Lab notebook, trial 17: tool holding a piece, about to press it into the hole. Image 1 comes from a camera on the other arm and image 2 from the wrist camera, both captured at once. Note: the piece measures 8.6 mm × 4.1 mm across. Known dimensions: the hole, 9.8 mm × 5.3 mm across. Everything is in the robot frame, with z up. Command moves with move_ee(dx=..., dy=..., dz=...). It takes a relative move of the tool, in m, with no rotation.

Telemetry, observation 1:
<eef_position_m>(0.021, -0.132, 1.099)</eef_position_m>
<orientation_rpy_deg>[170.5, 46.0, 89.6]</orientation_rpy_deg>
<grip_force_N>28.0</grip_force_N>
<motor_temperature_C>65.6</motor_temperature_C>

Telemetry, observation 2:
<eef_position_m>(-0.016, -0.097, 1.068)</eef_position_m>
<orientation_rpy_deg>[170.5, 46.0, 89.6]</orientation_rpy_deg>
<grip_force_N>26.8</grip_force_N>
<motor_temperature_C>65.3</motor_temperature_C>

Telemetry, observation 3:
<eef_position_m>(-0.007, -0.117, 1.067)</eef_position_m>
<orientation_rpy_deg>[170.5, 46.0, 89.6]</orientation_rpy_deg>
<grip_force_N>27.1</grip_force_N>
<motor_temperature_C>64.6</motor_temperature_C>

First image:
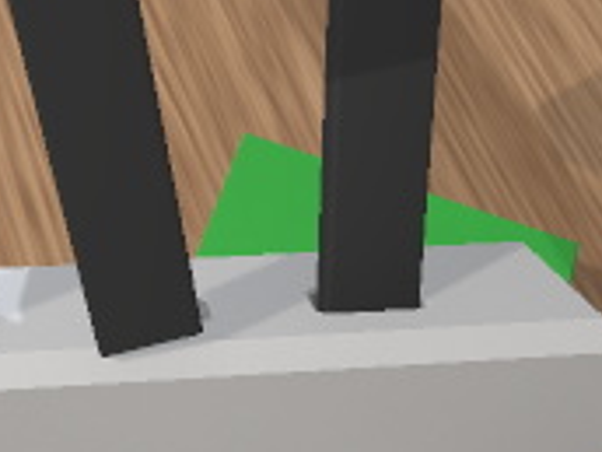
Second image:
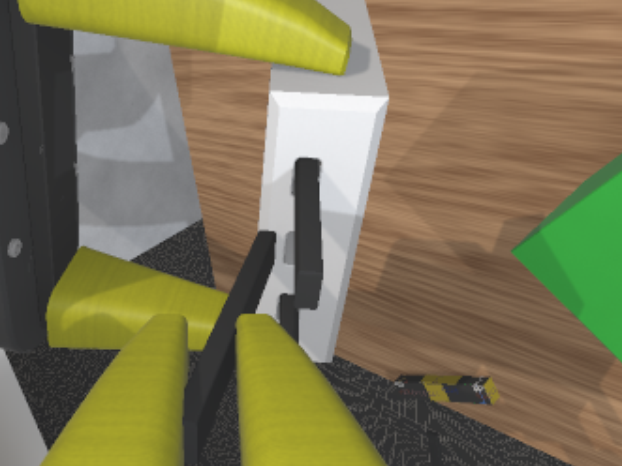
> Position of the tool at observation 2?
(-0.016, -0.097, 1.068)

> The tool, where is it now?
(-0.007, -0.117, 1.067)
